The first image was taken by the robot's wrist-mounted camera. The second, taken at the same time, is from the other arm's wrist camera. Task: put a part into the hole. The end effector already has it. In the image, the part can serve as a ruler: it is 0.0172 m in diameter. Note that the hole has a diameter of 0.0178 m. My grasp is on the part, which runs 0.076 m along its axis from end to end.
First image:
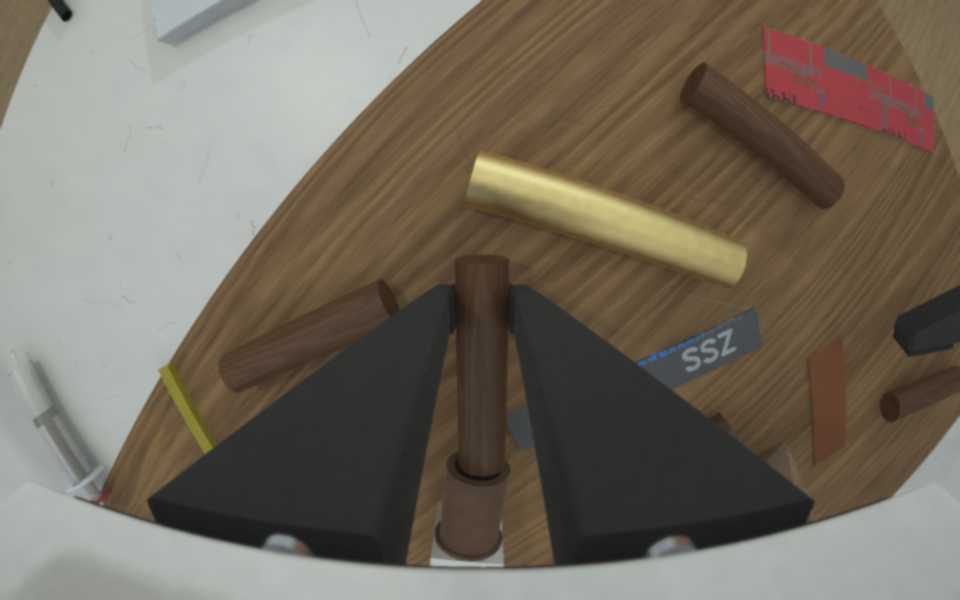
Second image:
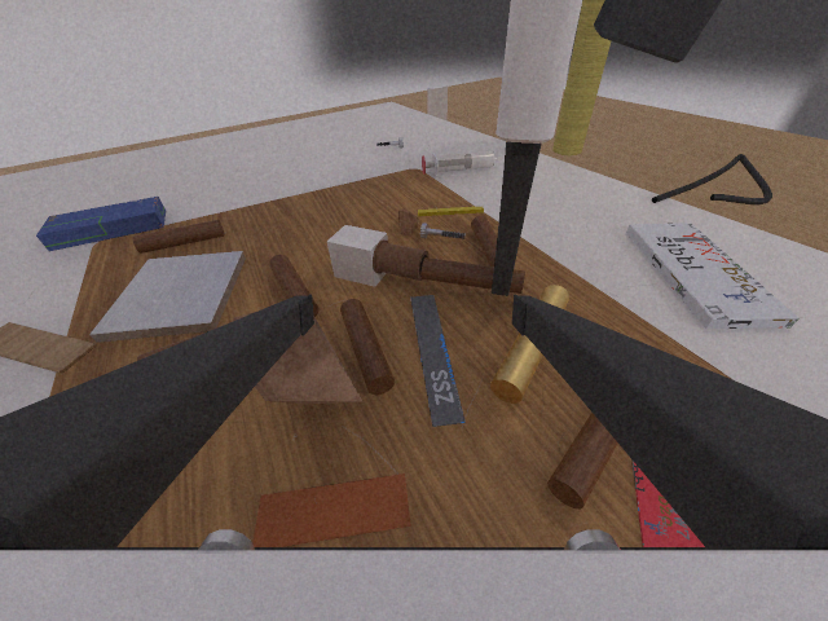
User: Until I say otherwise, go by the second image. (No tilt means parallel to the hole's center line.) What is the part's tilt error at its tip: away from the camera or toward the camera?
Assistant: The tip is off by 5° toward the camera.
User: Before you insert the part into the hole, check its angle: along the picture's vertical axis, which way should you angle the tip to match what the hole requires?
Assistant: Up
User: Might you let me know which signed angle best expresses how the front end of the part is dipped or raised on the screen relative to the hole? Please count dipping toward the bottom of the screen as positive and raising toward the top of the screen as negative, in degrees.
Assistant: +4°
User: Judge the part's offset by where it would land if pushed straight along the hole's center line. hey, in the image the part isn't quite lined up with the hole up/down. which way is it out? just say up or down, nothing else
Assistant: down
